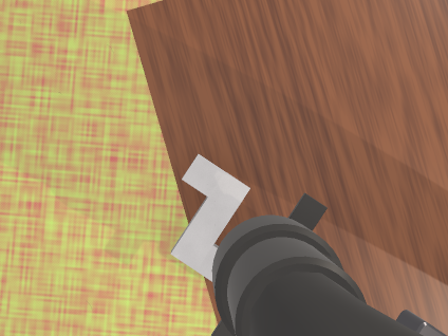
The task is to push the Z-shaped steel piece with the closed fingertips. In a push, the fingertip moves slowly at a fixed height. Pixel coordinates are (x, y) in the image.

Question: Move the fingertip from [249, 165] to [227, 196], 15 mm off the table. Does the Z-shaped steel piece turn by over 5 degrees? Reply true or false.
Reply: false
